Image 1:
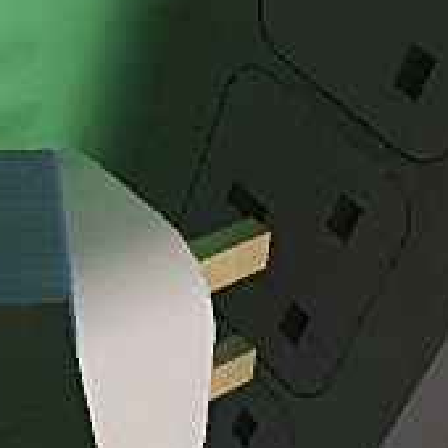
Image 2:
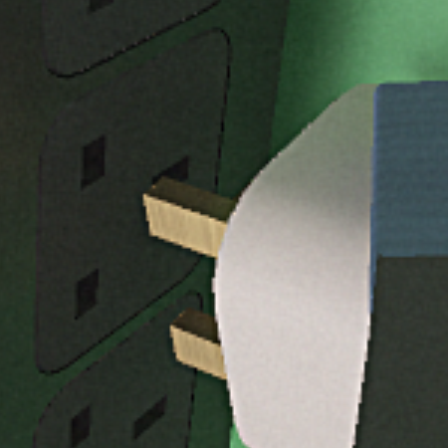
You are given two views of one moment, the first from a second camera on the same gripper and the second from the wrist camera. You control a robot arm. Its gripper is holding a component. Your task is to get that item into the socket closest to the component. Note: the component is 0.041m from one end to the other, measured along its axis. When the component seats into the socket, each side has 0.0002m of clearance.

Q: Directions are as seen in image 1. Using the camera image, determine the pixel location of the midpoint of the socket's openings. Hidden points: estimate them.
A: (277, 233)

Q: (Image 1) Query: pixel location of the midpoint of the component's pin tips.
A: (212, 266)

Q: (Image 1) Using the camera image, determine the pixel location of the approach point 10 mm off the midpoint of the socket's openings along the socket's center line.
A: (229, 248)

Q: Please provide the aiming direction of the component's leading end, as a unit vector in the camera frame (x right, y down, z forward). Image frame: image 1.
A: [0.86, -0.33, 0.39]

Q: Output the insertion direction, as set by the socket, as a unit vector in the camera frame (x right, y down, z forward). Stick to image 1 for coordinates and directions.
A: [0.84, -0.21, 0.49]

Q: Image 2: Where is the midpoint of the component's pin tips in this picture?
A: (211, 229)

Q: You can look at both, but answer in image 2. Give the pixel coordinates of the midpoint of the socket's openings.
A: (136, 200)

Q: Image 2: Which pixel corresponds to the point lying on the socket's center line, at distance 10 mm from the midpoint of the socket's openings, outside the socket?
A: (193, 229)

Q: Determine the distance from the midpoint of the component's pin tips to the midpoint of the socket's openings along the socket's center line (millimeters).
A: 13 mm

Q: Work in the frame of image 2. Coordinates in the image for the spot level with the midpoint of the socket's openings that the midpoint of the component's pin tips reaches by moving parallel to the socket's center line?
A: (134, 189)

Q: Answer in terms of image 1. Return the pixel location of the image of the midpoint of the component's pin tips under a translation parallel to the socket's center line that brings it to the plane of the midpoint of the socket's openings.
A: (275, 246)

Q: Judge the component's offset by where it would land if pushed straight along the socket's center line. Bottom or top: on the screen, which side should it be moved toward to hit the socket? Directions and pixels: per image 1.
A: top

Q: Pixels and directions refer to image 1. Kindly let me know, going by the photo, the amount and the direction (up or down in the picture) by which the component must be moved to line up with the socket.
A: Up, 2 mm

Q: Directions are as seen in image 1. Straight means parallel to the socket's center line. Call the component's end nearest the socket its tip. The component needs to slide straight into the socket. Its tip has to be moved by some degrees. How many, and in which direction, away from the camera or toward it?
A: 7 degrees, away from the camera.

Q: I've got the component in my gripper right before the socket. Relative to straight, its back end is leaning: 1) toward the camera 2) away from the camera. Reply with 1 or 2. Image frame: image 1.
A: 2

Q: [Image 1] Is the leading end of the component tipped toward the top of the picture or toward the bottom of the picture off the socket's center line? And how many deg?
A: Up, 5°

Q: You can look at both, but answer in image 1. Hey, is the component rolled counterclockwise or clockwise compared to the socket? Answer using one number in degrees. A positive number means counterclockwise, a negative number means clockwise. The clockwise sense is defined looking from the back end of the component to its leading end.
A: 9

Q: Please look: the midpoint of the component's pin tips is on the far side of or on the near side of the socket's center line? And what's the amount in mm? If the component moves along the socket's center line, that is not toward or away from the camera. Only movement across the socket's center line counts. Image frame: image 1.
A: Far side, 1 mm

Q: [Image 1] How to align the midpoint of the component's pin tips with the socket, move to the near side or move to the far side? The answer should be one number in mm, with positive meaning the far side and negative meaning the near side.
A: -1
